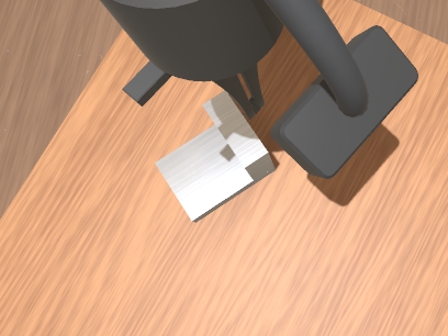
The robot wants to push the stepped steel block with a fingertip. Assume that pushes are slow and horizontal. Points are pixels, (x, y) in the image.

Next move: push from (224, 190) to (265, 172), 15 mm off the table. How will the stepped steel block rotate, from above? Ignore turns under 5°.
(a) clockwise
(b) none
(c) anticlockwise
c
